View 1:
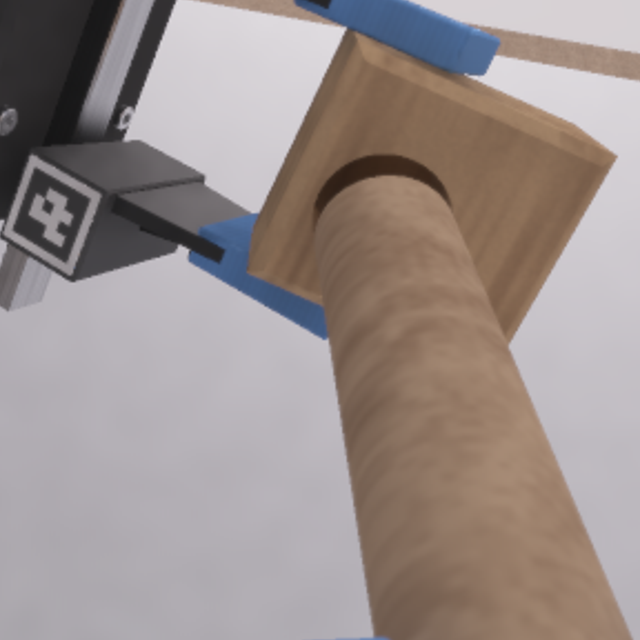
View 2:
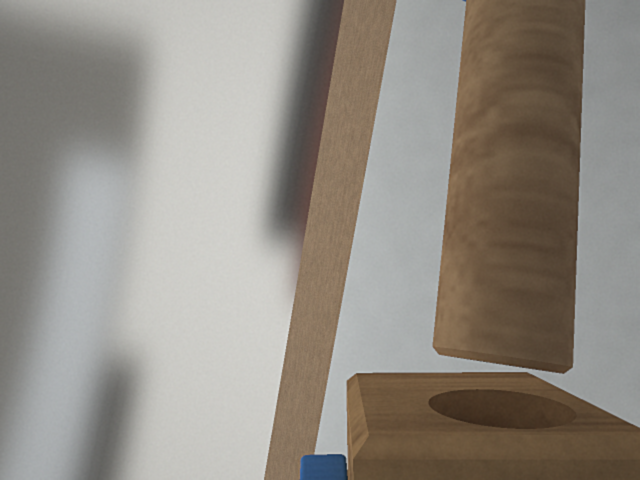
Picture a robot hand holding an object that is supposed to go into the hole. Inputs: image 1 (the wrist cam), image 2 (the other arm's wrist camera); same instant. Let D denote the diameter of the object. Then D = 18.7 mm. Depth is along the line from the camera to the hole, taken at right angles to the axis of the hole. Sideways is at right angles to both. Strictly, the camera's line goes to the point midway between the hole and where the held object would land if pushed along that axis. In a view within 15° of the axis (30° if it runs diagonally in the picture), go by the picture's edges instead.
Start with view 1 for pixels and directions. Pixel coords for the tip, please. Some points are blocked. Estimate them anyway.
(383, 235)
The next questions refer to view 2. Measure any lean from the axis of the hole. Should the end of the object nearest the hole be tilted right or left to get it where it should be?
right
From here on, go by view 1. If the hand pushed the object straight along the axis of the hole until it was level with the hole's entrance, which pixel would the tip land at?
(379, 222)
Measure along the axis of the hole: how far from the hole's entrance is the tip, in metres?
0.0060 m
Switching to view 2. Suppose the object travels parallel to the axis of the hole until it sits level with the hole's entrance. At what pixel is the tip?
(500, 406)
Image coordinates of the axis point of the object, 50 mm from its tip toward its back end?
(519, 56)
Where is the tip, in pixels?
(498, 363)
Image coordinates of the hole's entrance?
(498, 406)
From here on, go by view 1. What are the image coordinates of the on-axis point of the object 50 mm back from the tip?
(461, 510)
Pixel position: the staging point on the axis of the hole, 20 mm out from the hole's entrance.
(396, 270)
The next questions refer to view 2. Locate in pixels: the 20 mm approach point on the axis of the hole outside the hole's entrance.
(492, 265)
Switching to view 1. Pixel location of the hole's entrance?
(382, 221)
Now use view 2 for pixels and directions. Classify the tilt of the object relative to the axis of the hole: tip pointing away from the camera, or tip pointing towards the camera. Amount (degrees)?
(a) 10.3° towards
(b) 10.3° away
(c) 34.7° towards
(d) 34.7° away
a
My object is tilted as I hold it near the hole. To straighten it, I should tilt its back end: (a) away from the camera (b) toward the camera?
b
